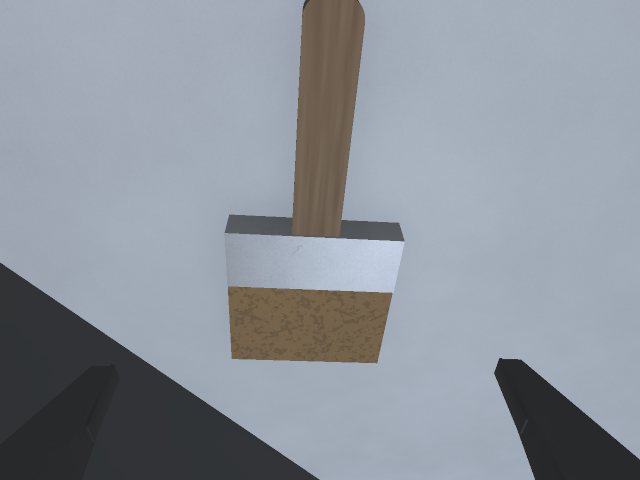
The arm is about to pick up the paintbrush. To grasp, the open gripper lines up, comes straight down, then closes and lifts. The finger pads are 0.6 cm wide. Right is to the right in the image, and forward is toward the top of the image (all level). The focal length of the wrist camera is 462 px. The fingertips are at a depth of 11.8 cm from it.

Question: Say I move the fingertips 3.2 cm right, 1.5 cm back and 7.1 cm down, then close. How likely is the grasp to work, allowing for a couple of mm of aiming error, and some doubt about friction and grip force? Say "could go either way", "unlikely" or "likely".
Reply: unlikely

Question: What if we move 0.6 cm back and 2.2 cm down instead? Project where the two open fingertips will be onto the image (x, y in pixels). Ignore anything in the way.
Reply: [146, 325] and [468, 321]

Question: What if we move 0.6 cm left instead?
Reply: [92, 371] and [472, 366]
